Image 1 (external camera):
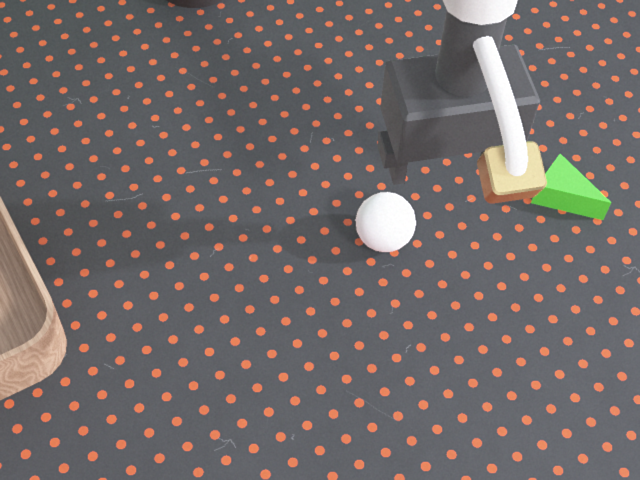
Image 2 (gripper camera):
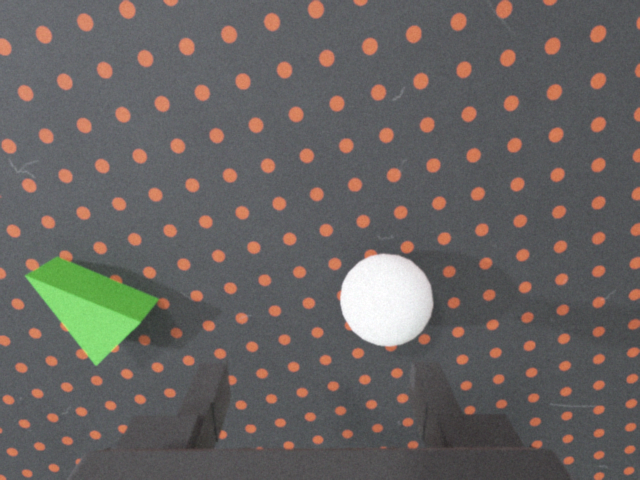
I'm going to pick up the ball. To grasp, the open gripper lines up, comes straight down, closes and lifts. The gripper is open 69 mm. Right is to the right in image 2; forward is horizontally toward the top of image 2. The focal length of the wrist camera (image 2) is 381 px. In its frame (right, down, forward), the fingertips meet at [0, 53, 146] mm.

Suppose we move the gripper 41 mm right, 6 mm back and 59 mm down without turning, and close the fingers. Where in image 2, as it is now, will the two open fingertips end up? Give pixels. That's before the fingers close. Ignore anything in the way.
[332, 312] and [461, 311]

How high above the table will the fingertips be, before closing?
48 mm

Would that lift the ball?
No.
